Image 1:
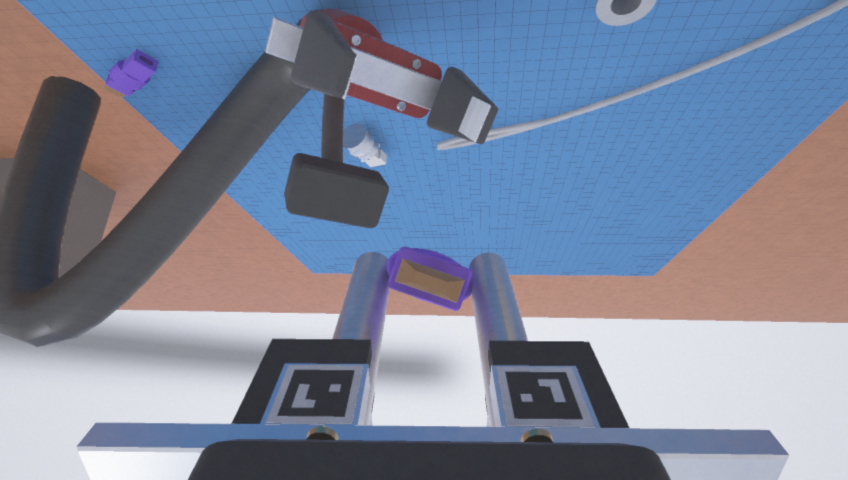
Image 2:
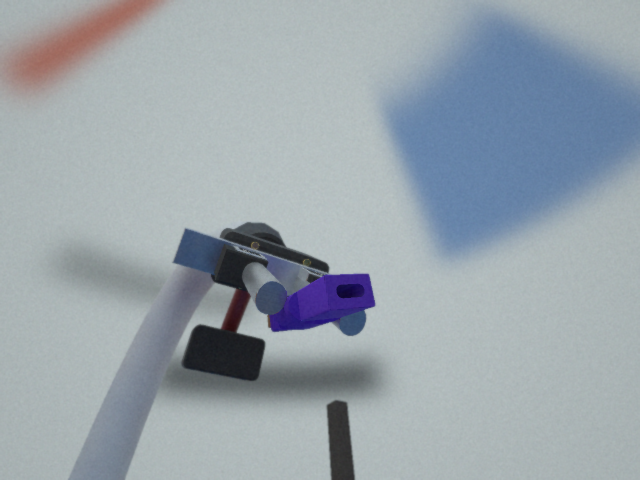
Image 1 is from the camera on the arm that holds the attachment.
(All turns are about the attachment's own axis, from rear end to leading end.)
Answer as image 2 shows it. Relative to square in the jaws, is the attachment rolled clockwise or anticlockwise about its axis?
anticlockwise
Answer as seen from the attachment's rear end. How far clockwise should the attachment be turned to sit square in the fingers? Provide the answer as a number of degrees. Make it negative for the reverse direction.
-19
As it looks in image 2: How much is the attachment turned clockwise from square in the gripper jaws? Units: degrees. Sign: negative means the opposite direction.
-19
